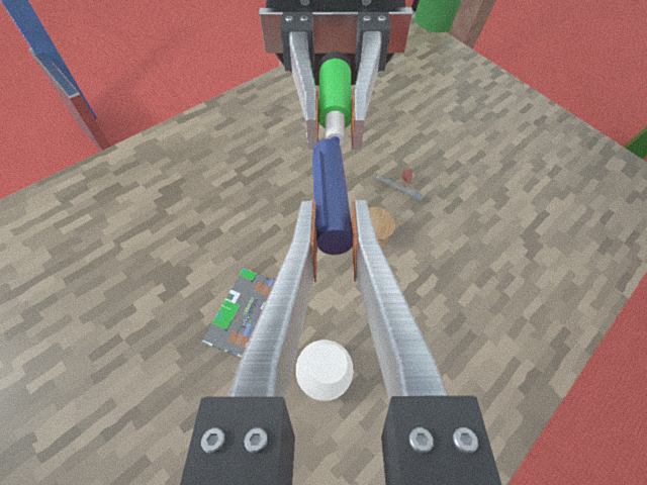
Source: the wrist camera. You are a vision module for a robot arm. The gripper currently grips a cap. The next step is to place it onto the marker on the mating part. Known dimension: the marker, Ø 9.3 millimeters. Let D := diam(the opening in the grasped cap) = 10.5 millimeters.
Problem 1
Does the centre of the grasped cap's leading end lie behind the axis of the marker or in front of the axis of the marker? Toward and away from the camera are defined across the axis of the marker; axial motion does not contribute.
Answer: In front
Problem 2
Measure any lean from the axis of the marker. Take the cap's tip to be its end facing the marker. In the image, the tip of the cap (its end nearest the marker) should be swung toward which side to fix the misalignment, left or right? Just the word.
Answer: right
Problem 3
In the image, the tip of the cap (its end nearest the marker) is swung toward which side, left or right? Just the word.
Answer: left
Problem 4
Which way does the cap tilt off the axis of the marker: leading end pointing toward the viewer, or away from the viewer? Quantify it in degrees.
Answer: 12° away
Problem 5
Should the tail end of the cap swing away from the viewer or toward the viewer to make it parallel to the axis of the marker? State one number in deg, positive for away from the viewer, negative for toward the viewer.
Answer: 12
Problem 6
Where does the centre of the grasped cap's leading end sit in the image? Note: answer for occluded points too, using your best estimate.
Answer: [327, 151]
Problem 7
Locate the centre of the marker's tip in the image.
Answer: [335, 155]
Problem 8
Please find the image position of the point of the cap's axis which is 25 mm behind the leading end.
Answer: [330, 186]
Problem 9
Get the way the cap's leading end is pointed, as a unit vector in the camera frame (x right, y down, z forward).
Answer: [-0.04, -0.73, 0.68]
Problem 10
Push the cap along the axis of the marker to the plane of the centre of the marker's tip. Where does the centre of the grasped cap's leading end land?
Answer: [327, 148]
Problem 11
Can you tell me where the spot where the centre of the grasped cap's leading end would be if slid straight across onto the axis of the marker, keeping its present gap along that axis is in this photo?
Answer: [335, 157]
